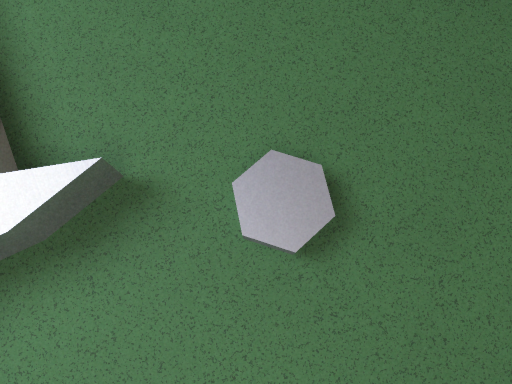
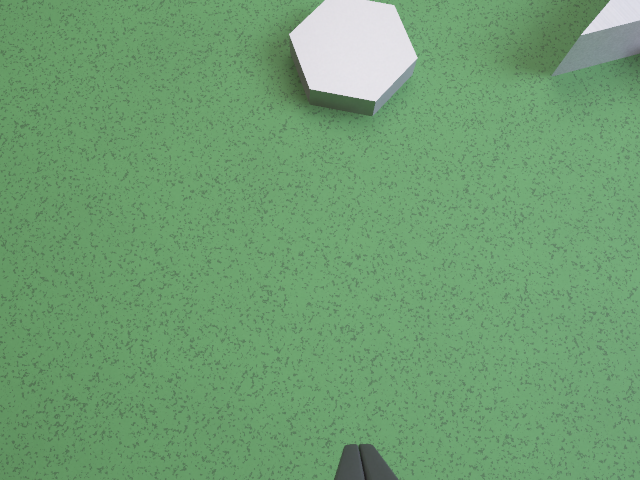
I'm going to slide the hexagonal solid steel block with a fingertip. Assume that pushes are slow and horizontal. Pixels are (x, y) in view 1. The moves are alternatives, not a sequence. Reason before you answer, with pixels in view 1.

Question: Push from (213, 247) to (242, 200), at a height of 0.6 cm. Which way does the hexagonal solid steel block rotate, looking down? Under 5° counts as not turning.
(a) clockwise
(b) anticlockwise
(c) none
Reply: Center of mass: (282, 202)
Looking along the push, its line passes 2.0 cm left of the center of mass.
Pushing on the left turns it clockwise.
Answer: a

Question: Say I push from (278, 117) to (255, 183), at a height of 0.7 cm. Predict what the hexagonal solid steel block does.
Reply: Center of mass: (282, 202)
Looking along the push, its line passes 1.8 cm right of the center of mass.
Pushing on the right turns it counterclockwise.
Answer: It slides, and turns counterclockwise by about 20° (seen from above).

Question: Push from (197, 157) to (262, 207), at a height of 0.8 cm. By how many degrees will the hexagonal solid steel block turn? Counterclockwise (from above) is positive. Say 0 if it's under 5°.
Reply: Center of mass: (282, 202)
Looking along the push, its line passes 1.0 cm right of the center of mass.
Pushing on the right turns it counterclockwise.
Answer: 18
